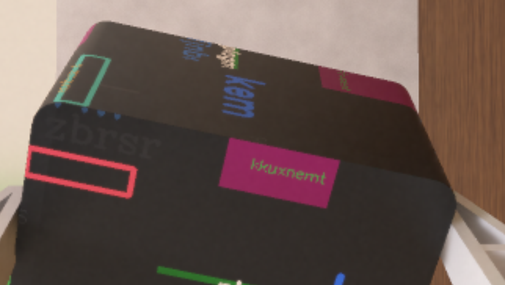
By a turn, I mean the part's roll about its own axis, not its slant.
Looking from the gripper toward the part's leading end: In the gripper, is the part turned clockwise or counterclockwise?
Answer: clockwise

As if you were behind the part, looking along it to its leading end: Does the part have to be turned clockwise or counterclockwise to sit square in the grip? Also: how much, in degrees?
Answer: 12 deg counterclockwise

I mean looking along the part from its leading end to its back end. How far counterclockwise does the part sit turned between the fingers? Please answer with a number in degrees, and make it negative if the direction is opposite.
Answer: 12
